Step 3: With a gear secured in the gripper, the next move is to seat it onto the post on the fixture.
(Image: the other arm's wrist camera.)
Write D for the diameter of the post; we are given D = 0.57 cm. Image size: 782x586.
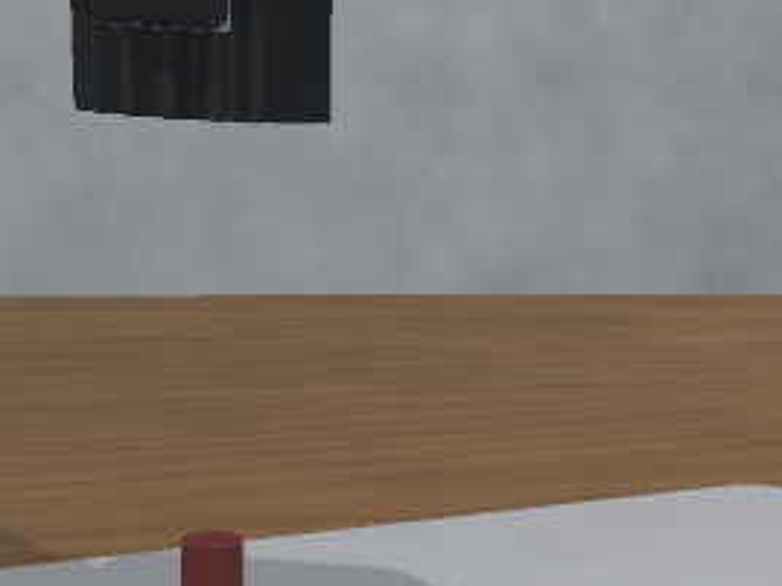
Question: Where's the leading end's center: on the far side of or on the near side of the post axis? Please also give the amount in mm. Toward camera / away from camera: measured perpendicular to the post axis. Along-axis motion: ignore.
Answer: far side, 6 mm

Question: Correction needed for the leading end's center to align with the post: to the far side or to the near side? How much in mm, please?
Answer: near side, 6 mm
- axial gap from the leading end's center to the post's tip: 40 mm

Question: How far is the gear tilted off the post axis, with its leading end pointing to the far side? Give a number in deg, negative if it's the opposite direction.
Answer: 0
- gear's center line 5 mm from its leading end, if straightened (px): [205, 60]
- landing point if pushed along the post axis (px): [210, 521]

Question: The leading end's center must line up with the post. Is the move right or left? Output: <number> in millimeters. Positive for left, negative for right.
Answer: 0

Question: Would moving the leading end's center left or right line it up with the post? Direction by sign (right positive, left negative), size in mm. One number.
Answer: 0
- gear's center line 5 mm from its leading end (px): [205, 60]
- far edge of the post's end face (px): [211, 531]
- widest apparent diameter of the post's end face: 62 px
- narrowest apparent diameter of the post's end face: 18 px
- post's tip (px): [211, 539]
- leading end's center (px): [205, 115]
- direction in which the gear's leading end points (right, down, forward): [-0.07, 0.97, 0.24]
